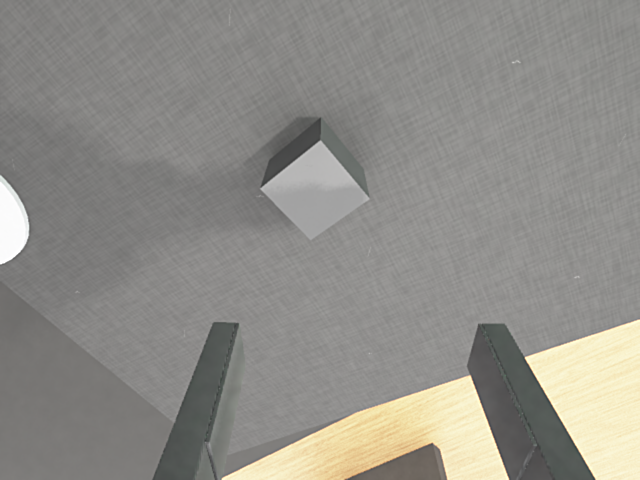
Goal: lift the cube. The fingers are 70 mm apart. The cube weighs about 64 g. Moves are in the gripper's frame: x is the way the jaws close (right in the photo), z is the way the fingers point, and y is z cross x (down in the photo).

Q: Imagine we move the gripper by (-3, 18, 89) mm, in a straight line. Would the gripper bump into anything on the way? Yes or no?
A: No

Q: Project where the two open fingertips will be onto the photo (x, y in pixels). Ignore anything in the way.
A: (270, 238) and (407, 239)
